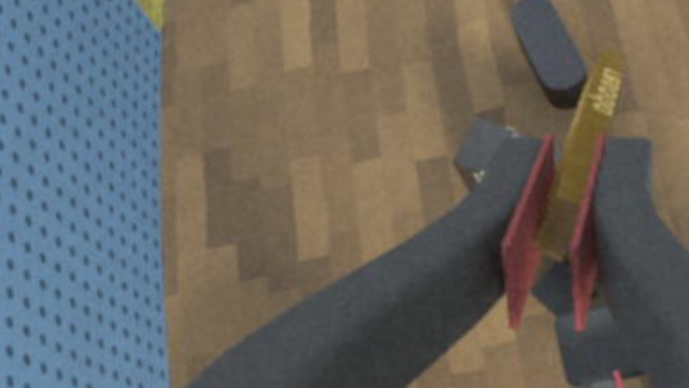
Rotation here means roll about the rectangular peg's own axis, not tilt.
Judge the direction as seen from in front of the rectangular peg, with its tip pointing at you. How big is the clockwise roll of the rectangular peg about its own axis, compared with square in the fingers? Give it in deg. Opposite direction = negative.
-28.0
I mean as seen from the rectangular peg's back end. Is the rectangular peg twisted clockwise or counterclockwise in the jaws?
clockwise
